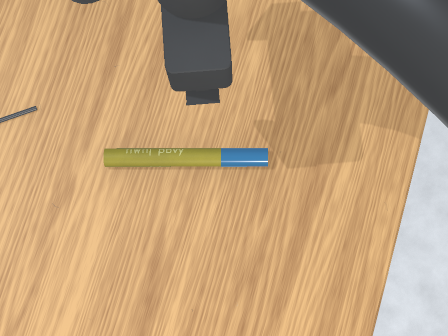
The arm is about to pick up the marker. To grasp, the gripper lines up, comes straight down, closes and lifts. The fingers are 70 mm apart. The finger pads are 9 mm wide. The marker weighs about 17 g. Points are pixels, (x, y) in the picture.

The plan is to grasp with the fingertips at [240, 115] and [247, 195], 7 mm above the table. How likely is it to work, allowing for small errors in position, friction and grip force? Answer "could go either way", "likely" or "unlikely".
likely
